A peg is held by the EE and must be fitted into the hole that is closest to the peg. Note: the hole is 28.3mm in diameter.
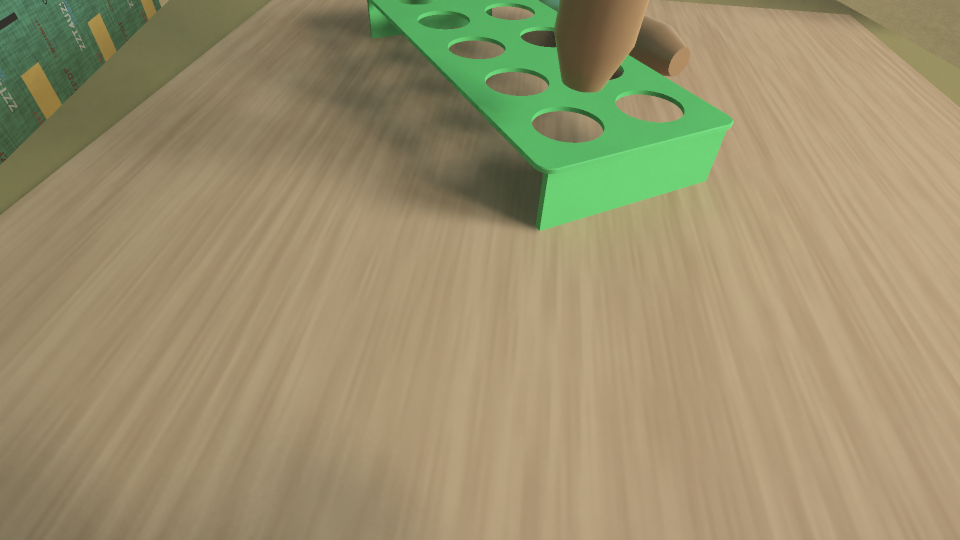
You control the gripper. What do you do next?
Tilt the peg's back end 4° left, pivoting on its leading end. Move the peg 3 mm left and 4 mm away from the camera. Then push it straight in.
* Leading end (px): (582, 82)
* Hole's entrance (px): (567, 123)
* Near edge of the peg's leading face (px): (580, 91)
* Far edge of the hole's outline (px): (570, 107)
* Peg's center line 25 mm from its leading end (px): (601, 8)
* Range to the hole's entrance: 21.1 cm
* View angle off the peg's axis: 65°
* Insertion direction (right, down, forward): [-0.04, 0.72, 0.70]
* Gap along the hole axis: 19 mm
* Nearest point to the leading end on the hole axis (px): (575, 76)
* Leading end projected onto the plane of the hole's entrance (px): (573, 129)
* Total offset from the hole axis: 5 mm
